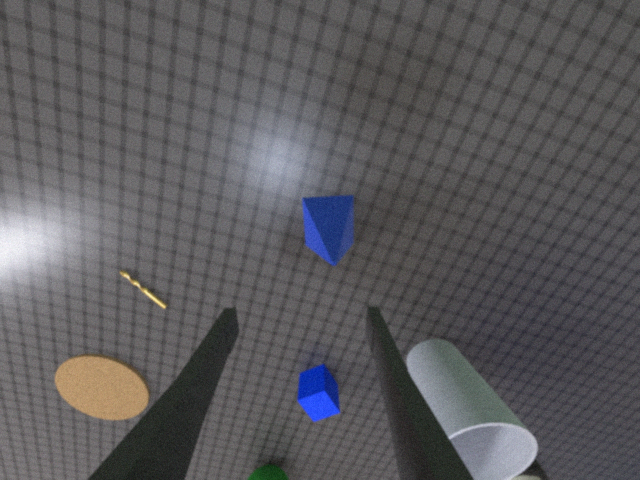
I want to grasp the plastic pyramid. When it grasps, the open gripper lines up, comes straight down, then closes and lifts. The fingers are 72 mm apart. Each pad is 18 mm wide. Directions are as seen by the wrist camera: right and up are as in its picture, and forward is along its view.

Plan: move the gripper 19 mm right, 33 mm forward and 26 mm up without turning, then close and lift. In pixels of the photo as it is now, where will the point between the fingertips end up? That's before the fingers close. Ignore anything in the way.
(332, 265)

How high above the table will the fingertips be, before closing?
61 mm

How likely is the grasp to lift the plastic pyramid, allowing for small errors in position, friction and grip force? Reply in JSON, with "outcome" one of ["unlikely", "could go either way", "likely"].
{"outcome": "could go either way"}

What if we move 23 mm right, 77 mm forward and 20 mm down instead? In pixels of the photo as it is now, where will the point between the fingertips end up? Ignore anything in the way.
(335, 314)

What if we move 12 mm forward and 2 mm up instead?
(303, 309)

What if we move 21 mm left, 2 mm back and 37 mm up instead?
(262, 253)

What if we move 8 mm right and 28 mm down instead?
(316, 368)
